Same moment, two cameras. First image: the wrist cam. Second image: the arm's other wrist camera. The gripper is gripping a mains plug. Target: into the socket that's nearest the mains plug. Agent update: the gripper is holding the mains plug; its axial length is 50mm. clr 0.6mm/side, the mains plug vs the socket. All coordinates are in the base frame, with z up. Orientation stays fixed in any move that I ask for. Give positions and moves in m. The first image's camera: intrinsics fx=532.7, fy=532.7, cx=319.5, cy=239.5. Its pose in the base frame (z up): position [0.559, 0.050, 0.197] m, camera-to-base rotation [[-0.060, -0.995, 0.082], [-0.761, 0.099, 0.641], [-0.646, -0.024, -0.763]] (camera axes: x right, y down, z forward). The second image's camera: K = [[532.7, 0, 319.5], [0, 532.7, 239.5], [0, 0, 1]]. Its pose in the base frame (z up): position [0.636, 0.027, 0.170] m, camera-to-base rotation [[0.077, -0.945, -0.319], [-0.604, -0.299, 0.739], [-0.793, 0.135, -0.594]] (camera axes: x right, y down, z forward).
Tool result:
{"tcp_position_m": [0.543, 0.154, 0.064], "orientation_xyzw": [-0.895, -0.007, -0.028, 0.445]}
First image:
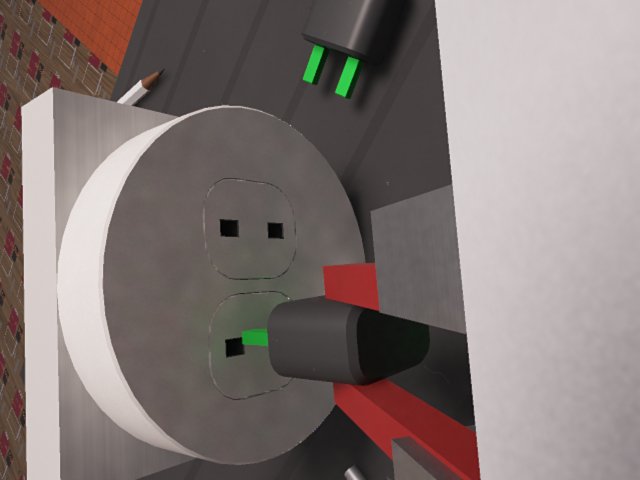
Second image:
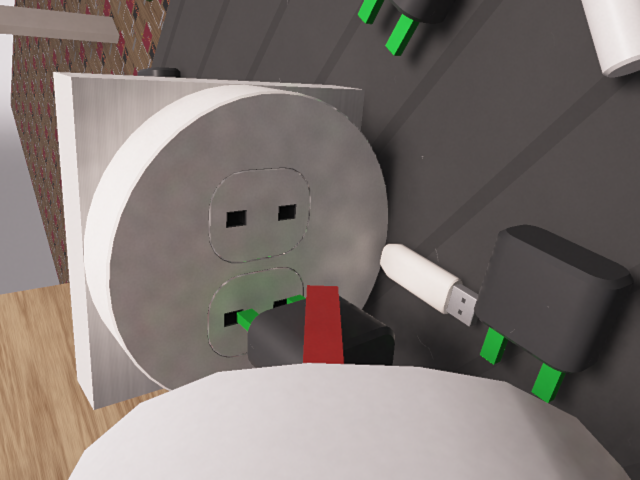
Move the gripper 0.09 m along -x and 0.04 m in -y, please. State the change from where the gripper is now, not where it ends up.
[-0.090, -0.040, 0.000]
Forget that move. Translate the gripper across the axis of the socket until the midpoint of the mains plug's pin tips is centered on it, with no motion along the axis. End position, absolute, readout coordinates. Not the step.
[0.539, 0.154, 0.065]
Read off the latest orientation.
[-0.895, -0.007, -0.028, 0.445]
